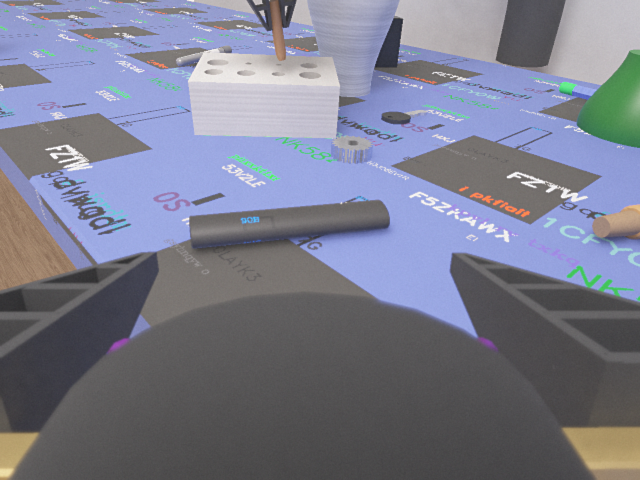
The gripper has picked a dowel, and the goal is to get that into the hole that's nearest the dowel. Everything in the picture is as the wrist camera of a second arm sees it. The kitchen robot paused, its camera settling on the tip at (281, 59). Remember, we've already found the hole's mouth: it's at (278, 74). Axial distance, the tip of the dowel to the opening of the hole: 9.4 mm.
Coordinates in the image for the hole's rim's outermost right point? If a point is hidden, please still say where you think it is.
(284, 74)

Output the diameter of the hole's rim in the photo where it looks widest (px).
13 px

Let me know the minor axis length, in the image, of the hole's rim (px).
4 px

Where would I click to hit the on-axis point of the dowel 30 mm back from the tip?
(273, 7)

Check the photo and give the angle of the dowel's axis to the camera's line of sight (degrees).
76.0°

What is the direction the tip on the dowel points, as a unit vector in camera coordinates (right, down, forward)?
[0.11, 0.80, 0.59]

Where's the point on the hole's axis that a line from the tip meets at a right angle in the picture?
(278, 59)

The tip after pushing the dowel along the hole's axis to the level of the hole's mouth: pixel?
(282, 74)

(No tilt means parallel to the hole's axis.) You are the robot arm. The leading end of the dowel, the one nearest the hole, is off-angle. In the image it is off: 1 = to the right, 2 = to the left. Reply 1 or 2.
1

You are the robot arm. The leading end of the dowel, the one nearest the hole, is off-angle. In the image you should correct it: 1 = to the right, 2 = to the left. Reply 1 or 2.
2
